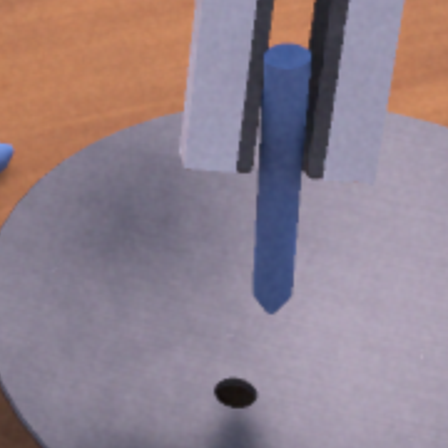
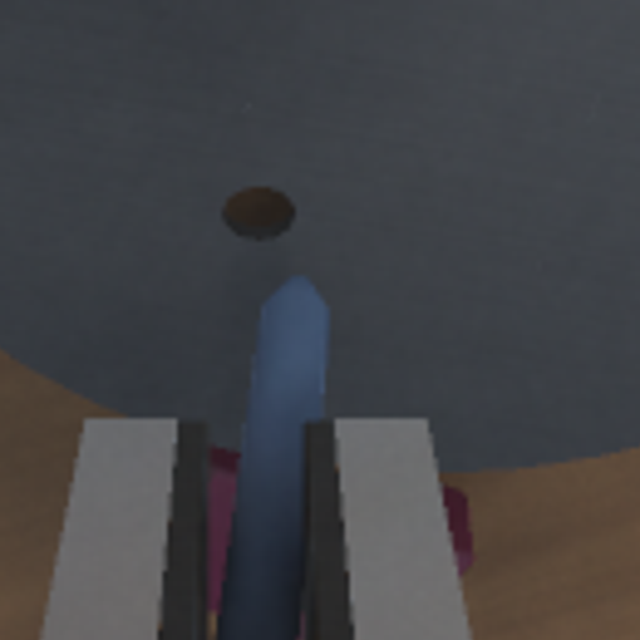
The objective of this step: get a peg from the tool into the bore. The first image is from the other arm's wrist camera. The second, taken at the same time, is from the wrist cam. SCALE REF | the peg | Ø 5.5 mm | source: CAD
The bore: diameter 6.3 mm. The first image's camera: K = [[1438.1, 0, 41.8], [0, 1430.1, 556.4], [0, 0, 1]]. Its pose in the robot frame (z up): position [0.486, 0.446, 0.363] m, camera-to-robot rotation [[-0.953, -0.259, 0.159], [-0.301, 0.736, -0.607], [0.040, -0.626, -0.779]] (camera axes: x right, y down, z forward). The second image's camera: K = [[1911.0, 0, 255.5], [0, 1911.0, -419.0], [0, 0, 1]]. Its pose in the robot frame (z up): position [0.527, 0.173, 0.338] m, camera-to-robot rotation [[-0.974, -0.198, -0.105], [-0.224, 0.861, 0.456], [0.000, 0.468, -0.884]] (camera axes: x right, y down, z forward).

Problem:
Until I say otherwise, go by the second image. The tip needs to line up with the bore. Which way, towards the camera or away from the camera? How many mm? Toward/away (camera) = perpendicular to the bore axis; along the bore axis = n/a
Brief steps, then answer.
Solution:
The second image: tip at [299, 283], bore at [258, 213]
The first image: tip at [271, 309], bore at [235, 393]
Let g be the gap along the axis, d the offset away from the second image's camera, and s the offset to the right in the second image
s ≈ 3.3 mm
In the second image it looks 5.2 mm out along the axis: 0.72 g + 0.69 d - 0.01 s = 5.2
In the first image it looks 12.3 mm out along the axis: 0.72 g - 0.68 d + 0.11 s = 12.3
Solving: g = 12.0 mm, d = -4.9 mm
Answer: away, 4.9 mm

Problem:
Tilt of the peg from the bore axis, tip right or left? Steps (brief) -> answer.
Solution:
Tip at [299, 283]
20 mm back along its center line: [272, 507]
If it were straight, that would be at [305, 508]
The difference has a component of 32.9 px left
At about 14.23 px/mm, that's 32.9 / 14.23 = 2.3 mm
Its rear end leans asin(2.3 / 20) = 7° that way, so its tip points right
Answer: right

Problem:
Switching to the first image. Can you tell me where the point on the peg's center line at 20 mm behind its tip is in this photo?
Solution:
[278, 191]

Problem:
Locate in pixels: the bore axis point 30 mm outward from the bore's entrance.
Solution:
[269, 225]

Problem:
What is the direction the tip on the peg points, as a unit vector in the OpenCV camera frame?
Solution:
[0.07, 0.63, 0.77]

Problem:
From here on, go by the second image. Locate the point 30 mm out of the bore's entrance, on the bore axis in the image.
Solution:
[259, 529]

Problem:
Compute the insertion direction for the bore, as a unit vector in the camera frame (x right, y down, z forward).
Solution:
[0.00, -0.47, 0.88]

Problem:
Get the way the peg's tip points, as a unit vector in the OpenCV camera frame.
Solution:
[0.12, -0.46, 0.88]

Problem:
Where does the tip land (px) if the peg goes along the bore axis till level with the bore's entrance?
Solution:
[297, 171]

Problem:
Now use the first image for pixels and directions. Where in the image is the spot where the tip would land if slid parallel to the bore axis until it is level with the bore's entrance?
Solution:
[257, 371]

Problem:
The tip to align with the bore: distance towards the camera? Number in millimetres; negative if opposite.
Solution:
+5.3

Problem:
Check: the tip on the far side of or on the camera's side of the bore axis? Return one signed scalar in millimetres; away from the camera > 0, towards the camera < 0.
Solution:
+5.3

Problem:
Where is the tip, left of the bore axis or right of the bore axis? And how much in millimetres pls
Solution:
right, 2.5 mm

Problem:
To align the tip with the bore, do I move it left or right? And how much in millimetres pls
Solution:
left, 2.5 mm
